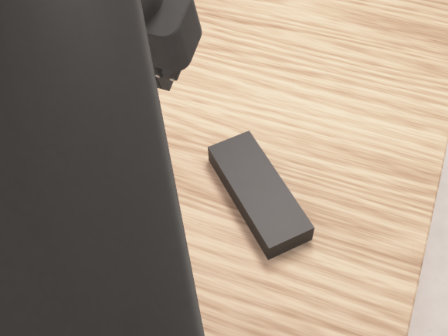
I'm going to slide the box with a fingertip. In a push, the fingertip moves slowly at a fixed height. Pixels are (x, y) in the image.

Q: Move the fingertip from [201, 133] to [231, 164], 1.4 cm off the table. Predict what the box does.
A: It slides along with almost no turn.
